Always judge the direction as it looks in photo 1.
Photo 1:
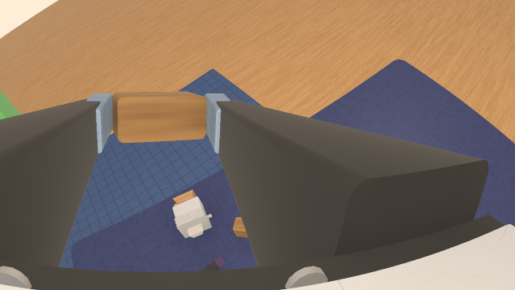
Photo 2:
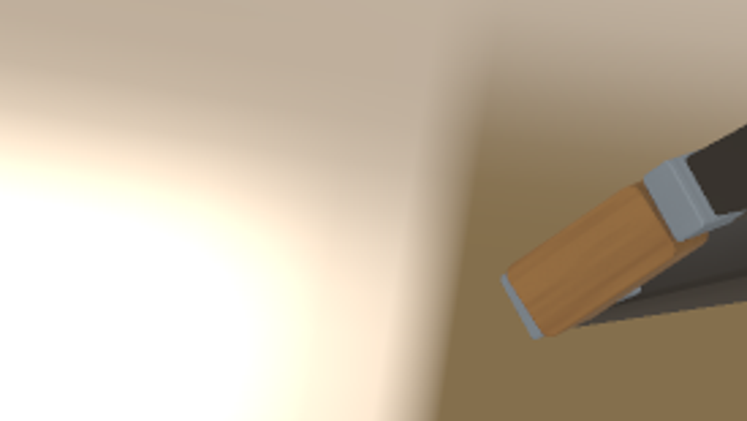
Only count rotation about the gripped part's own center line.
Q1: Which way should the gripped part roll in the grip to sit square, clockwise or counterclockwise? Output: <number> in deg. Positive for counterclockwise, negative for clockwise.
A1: 1

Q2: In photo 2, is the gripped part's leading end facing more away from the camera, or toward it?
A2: toward

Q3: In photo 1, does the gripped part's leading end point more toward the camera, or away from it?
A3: away
